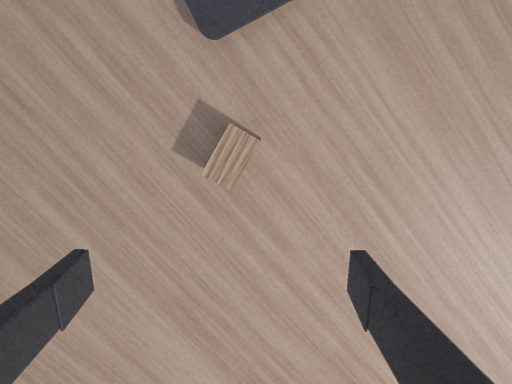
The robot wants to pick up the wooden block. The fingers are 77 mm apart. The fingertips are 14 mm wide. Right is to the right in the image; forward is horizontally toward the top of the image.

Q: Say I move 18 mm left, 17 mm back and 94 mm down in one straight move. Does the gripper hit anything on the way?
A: No
